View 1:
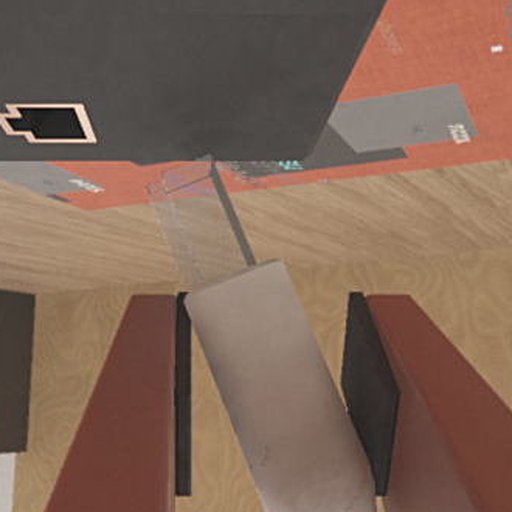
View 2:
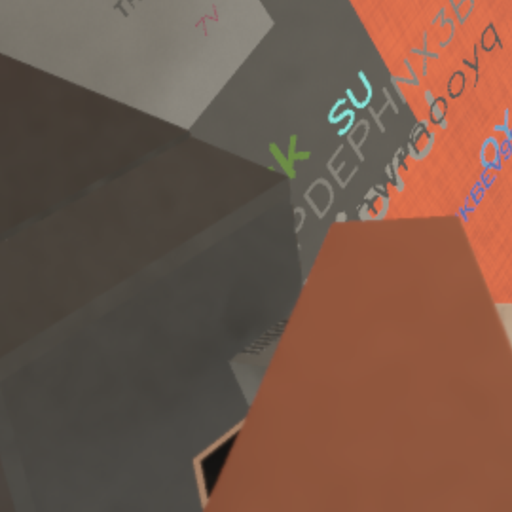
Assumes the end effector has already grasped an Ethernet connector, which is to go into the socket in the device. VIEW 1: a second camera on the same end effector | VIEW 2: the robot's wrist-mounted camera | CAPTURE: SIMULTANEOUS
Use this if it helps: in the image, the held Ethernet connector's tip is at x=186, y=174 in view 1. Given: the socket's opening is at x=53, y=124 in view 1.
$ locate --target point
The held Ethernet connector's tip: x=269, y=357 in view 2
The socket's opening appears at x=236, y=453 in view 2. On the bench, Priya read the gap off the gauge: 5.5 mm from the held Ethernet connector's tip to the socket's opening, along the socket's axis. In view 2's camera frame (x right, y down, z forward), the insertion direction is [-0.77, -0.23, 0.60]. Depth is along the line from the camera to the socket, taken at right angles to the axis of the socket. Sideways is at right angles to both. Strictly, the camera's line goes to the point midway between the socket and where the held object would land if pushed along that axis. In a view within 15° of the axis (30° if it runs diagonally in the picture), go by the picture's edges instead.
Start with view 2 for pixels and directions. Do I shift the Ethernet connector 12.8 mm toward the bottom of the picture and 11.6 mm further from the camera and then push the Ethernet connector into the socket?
No. Tilt the Ethernet connector's back end 12° toward the bottom of the picture and 18° further from the camera, pivoting on its tip. Then make that move, and guide it straight in.
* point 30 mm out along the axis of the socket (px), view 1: x=40, y=369
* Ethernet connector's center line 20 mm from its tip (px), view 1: x=246, y=320
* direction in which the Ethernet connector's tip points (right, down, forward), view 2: [-0.68, 0.11, 0.72]
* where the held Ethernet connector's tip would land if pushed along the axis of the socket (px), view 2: x=241, y=342
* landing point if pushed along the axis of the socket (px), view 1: x=186, y=134

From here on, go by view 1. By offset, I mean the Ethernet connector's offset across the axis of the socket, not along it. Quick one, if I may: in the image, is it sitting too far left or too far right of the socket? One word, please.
right
